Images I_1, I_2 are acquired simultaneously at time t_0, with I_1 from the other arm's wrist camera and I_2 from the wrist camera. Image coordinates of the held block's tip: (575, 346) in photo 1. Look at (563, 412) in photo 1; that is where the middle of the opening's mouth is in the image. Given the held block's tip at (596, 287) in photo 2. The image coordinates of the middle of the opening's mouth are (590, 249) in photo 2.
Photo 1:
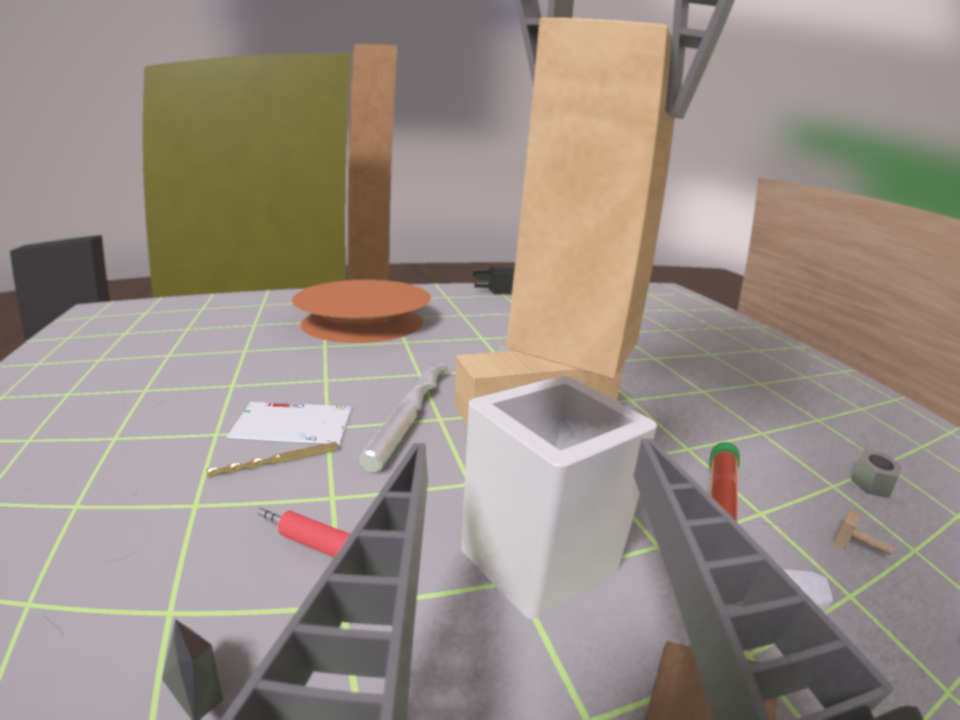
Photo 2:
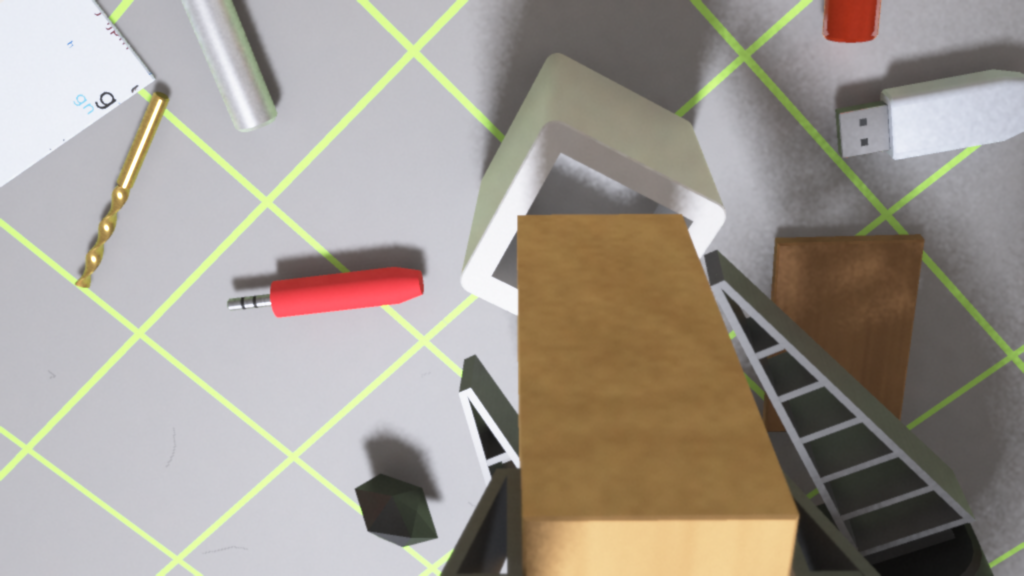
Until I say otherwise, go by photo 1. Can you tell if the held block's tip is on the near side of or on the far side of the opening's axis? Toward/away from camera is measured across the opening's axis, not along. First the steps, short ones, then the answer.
Photo 1: tip at (575, 346), opening at (563, 412)
Photo 2: tip at (596, 287), opening at (590, 249)
Let g be the gap along the axis, d the offset away from photo 1's camera, and s the offset to the right in photo 1
s ≈ 1.0 mm
In photo 1 it looks 19.5 mm out along the axis: 0.89 g + 0.45 d = 19.5
In photo 2 it looks 7.3 mm out along the axis: 0.39 g - 0.9 d - 0.17 s = 7.3
Solving: g = 21.4 mm, d = 1.0 mm
Final answer: far side
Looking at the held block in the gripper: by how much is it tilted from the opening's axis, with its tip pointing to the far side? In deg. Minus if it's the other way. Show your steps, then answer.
If it were straight, the held block would be seen about 71° from end-on
It's seen about 68° from end-on
Its rear end leans 71 - 68 = 3° to the near side, so its tip points to the far side
Final answer: 3
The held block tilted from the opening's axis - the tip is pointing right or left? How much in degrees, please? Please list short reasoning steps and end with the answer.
Tip at (575, 346)
50 mm back along its center line: (602, 171)
If it were straight, that would be at (594, 169)
The difference has a component of 7.5 px right
At about 3.77 px/mm, that's 7.5 / 3.77 = 2.0 mm
Its rear end leans asin(2.0 / 50) = 2° that way, so its tip points left
Final answer: left, 2°
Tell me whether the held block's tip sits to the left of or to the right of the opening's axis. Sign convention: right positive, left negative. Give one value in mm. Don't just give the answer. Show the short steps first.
Tip at (575, 346), opening at (563, 412)
Gap along the axis ≈ 21.4 mm
Pushed straight in, it lands at (566, 411)
Its miss has a component of 3.2 px right
Scale that way ≈ 3.28 px/mm
Offset = 3.2 / 3.28 = 1.0 mm
Final answer: 1.0
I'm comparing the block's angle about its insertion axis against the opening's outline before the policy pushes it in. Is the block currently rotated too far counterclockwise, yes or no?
Yes.
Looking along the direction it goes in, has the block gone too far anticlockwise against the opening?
Yes
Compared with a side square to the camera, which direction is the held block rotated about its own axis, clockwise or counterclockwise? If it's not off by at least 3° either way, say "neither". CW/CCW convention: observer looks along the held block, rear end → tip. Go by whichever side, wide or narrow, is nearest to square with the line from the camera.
clockwise
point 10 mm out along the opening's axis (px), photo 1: (567, 382)
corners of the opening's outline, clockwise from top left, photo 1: (491, 403), (565, 383), (635, 421), (560, 451)
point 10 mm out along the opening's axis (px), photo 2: (591, 268)
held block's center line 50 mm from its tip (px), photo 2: (622, 437)
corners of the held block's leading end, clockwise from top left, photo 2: (519, 216), (679, 214), (669, 353), (519, 354)
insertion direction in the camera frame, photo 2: [0.05, -0.43, 0.90]
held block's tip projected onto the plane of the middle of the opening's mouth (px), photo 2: (593, 243)
